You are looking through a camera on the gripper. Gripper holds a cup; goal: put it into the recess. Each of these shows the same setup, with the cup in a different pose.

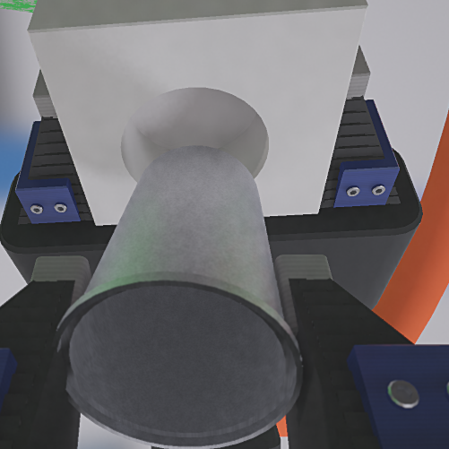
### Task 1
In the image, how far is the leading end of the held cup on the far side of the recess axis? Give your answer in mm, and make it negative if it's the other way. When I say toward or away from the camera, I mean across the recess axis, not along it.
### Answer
3
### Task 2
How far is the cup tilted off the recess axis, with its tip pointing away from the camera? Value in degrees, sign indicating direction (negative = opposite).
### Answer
18
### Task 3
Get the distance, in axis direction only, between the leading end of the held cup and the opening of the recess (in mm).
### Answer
17

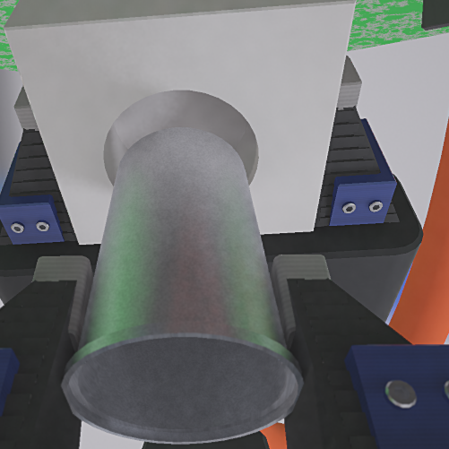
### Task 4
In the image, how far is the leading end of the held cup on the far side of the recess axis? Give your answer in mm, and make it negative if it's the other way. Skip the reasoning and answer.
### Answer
0
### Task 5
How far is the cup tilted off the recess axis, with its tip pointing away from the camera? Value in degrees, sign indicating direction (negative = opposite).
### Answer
0
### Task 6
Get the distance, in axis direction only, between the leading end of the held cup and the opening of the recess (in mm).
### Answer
9

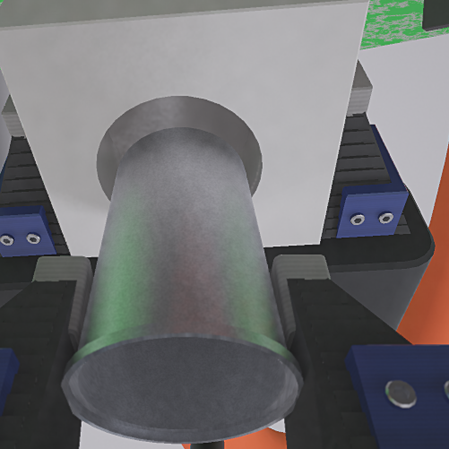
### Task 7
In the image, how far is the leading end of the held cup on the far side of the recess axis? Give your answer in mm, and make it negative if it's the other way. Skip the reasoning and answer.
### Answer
3
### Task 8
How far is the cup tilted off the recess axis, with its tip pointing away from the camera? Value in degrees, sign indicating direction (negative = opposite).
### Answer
0
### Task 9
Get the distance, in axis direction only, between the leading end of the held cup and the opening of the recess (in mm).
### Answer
0

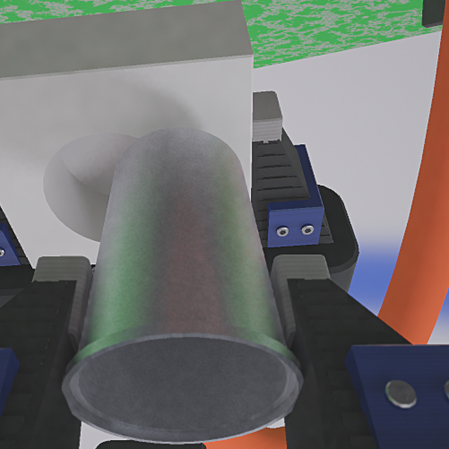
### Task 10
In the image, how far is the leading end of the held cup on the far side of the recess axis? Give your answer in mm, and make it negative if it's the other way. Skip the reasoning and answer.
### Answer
-14
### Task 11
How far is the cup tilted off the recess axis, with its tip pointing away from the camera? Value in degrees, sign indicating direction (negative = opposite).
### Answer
0
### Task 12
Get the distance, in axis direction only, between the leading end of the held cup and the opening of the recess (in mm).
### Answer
10

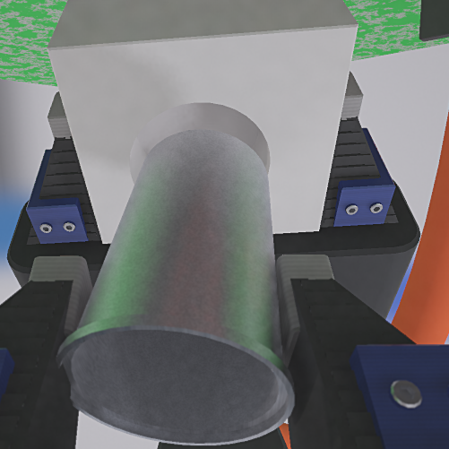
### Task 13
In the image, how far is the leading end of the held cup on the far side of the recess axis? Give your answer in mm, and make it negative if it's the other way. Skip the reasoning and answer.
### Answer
-8
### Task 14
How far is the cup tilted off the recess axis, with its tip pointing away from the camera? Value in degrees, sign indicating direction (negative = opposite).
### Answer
1
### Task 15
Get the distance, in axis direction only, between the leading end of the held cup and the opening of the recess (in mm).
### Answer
19

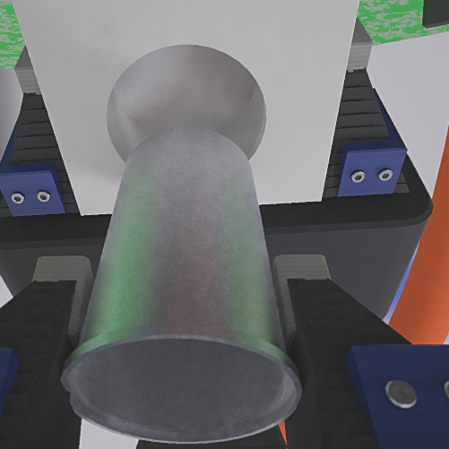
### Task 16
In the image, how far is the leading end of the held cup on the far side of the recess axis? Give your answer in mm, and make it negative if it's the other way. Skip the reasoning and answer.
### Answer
8
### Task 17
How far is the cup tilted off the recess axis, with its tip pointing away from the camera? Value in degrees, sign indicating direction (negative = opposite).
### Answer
0
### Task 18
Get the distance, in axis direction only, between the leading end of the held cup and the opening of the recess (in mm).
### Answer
13

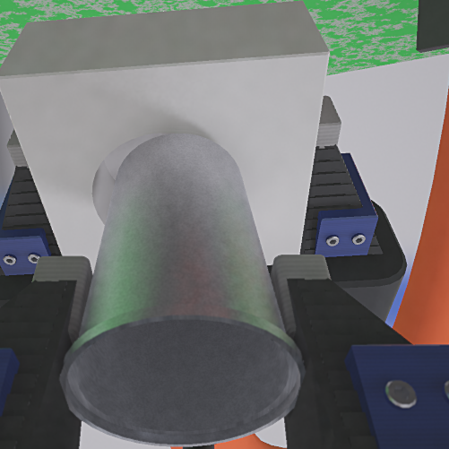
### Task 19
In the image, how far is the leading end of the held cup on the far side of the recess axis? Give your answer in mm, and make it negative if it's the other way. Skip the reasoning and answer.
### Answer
-7
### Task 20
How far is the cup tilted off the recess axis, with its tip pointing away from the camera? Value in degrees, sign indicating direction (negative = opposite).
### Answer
2
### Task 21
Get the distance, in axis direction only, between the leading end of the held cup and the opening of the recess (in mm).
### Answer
5
